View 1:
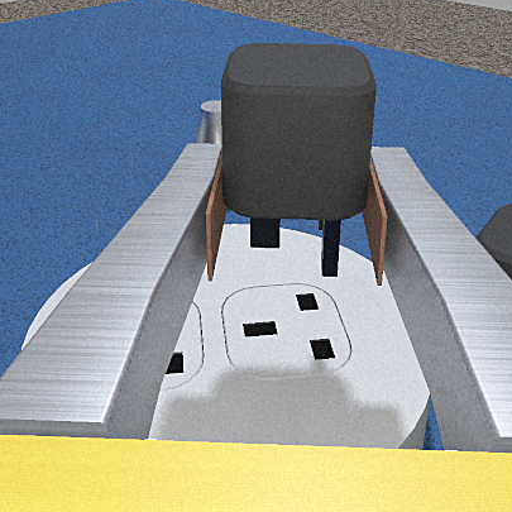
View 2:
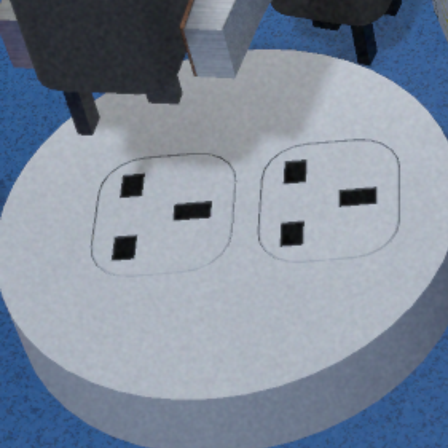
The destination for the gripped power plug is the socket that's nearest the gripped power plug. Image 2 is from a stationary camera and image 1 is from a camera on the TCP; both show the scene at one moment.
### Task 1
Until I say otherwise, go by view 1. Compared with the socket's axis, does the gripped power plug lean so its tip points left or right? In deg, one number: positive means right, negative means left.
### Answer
0
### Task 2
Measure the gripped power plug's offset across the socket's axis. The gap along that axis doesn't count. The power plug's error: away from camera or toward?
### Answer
Toward the camera.
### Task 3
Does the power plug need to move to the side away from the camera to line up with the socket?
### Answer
Yes
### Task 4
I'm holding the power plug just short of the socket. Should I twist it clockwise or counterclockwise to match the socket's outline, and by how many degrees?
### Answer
Counterclockwise, 11 degrees.
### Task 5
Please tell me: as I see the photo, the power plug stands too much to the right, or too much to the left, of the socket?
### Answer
Too much to the right
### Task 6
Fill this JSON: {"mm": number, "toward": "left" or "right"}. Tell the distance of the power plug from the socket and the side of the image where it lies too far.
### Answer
{"mm": 1.7, "toward": "right"}
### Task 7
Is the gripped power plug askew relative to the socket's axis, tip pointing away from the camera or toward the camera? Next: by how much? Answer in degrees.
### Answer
0 deg
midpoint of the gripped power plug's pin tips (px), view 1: (292, 245)
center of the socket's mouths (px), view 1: (284, 326)
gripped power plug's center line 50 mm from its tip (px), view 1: (298, 73)
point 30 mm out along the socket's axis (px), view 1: (286, 244)
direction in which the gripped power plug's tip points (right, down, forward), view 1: [-0.01, 0.92, 0.40]
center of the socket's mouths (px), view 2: (164, 213)
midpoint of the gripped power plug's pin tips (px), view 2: (137, 98)
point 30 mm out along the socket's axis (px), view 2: (139, 134)
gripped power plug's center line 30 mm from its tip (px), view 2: (110, 10)
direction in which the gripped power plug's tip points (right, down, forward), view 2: [0.08, 0.69, 0.72]
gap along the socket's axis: 34.8 mm
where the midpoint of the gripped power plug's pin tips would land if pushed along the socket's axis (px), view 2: (166, 190)
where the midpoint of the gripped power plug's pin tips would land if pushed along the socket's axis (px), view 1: (289, 344)
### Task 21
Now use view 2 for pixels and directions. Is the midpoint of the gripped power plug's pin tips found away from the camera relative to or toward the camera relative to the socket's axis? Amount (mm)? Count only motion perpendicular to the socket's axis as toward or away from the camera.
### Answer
away, 7.8 mm
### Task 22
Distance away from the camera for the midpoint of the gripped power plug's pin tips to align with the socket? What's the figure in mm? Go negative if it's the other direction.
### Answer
-7.8
